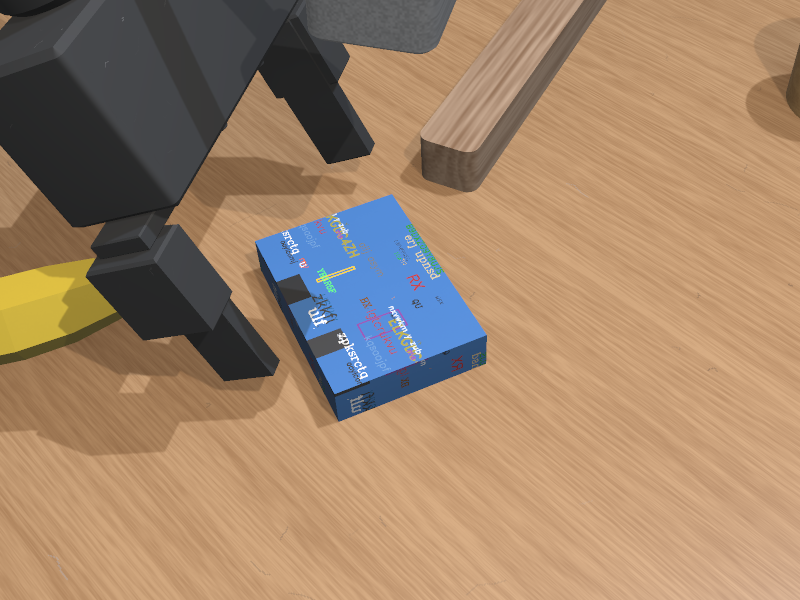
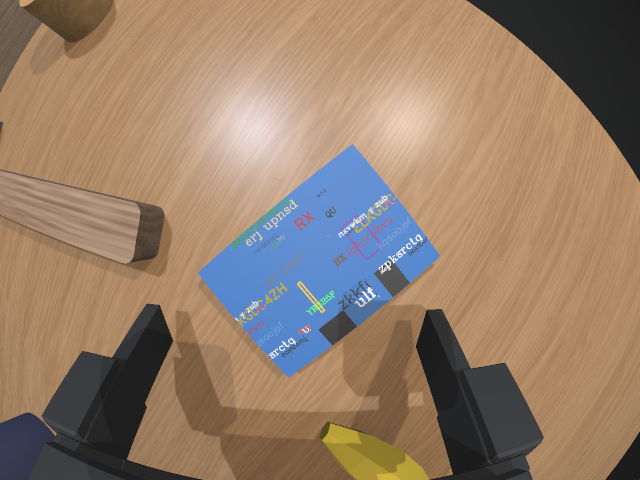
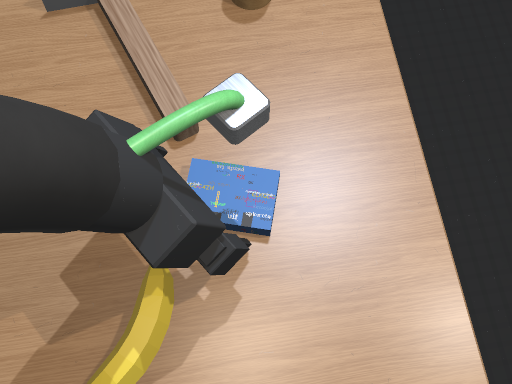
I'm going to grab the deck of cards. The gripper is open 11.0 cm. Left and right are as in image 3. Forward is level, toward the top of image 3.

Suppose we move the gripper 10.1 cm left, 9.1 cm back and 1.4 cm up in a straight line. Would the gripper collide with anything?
Yes
